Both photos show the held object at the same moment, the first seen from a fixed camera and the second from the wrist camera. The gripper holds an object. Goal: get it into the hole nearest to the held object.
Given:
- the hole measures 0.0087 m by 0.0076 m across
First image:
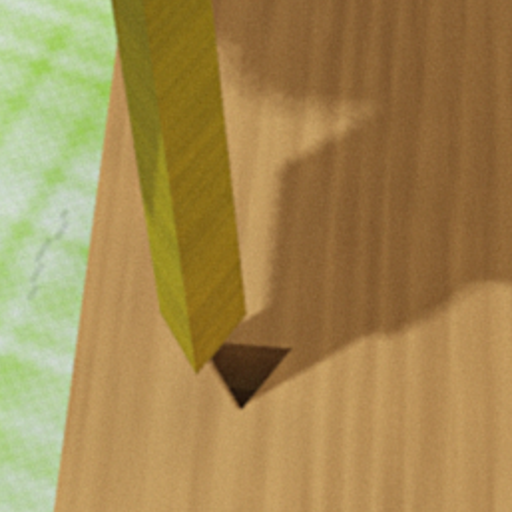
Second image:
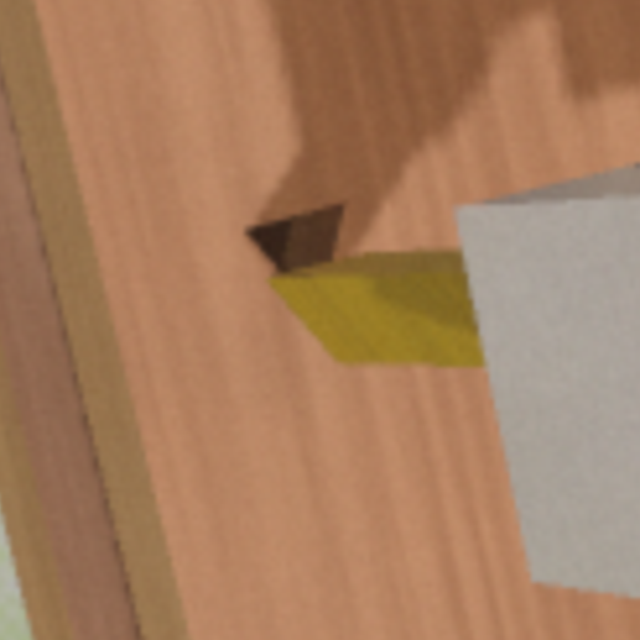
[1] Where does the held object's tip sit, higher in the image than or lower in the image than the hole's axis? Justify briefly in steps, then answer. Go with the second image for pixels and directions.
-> Leading end at (321, 297), hole at (303, 250)
Gap along the axis ≈ 7.9 mm
Pushed straight in, it lands at (263, 302)
Its miss has a component of 48.6 px down in the image
Scale that way ≈ 14.16 px/mm
Offset = 48.6 / 14.16 = 3.4 mm
Final answer: lower
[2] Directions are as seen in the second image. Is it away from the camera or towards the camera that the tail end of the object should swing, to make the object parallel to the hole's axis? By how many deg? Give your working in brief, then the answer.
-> Leading end at (321, 297)
20 mm back along its center line: (454, 296)
If it were straight, that would be at (486, 284)
The difference has a component of 31.9 px towards the camera
At about 13.06 px/mm, that's 31.9 / 13.06 = 2.4 mm
Its tail end leans asin(2.4 / 20) = 7° that way, so its leading end points away from the camera
Final answer: away, 7 degrees
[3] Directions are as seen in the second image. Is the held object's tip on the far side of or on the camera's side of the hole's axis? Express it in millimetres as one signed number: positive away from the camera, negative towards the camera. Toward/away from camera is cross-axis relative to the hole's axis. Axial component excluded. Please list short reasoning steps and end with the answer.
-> The second image: leading end at (321, 297), hole at (303, 250)
The first image: leading end at (201, 335), hole at (244, 366)
Let g be the gap along the axis, d the offset away from the second image's camera, and s the offset downward in the second image
s ≈ 3.4 mm
In the second image it looks 0.9 mm out along the axis: 0.52 g + 0.85 d - 0.01 s = 0.9
In the first image it looks 2.4 mm out along the axis: 0.59 g - 0.11 d - 0.8 s = 2.4
Solving: g = 8.0 mm, d = -3.8 mm
Final answer: -3.8
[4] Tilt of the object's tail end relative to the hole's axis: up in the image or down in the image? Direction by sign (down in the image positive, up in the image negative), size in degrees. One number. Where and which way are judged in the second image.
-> 1
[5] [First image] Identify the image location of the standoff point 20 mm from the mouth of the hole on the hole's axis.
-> (257, 229)
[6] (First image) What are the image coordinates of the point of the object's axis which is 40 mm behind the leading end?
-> (157, 19)
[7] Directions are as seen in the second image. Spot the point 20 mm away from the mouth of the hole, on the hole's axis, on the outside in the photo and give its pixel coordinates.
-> (460, 233)
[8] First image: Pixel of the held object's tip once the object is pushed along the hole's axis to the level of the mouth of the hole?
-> (197, 387)
